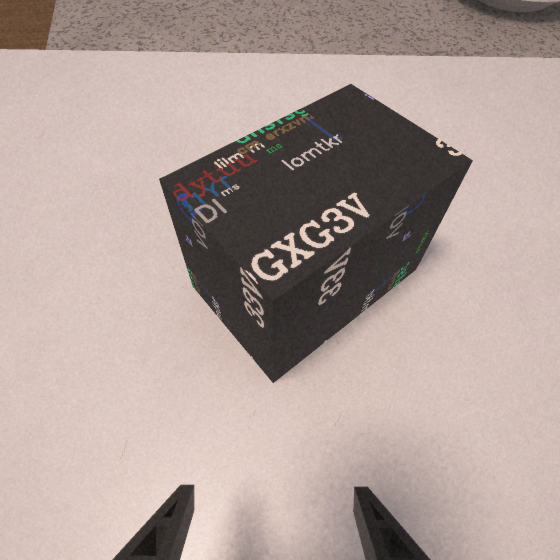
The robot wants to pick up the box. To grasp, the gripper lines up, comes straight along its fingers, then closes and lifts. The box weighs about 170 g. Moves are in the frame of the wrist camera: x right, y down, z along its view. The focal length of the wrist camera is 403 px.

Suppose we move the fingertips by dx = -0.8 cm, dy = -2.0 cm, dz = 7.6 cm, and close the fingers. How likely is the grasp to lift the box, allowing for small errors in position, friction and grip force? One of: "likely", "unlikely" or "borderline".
unlikely

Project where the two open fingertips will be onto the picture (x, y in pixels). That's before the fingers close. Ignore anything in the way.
(213, 365) and (307, 367)

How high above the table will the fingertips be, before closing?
2.0 cm

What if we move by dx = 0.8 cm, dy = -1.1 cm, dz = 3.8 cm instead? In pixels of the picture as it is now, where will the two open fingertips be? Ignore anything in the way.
(237, 411) and (356, 413)

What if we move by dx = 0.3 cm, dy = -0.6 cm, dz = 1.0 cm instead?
(212, 459) and (357, 461)

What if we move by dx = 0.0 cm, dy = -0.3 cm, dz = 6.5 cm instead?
(226, 409) and (326, 410)

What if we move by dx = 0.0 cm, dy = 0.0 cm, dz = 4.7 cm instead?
(219, 432) and (331, 433)

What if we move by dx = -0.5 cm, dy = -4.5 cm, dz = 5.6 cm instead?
(212, 315) and (318, 316)

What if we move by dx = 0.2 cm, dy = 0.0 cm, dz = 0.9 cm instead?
(206, 481) and (353, 482)

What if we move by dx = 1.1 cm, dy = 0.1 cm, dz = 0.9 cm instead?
(237, 485) and (384, 487)
